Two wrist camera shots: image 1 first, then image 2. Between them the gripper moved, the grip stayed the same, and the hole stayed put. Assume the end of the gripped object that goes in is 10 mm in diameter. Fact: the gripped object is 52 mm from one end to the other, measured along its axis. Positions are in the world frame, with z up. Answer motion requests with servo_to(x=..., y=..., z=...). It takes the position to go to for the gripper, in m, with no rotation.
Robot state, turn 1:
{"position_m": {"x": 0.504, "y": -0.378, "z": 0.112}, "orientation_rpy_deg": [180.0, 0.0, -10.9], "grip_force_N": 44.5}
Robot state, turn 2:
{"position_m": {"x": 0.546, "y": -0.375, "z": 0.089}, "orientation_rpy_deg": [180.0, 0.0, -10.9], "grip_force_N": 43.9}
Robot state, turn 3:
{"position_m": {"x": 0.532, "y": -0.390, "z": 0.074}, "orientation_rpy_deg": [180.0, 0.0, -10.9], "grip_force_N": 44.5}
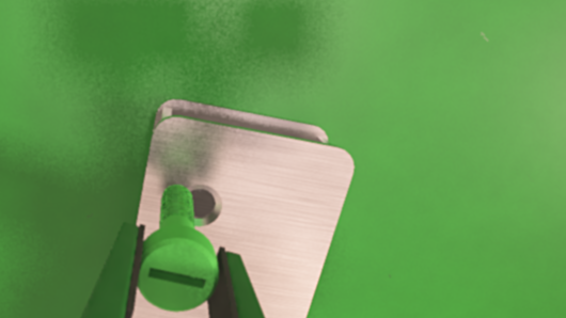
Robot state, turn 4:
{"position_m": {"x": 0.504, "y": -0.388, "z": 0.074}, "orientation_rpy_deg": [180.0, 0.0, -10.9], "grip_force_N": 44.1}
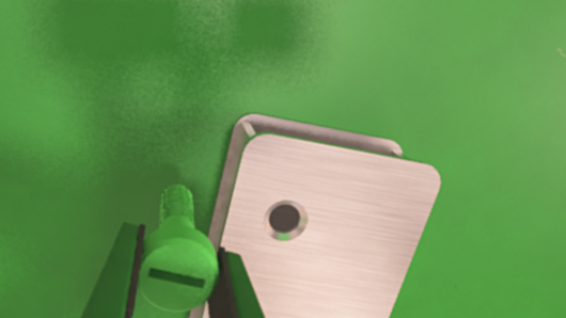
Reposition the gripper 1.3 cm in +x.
servo_to(x=0.517, y=-0.388, z=0.074)
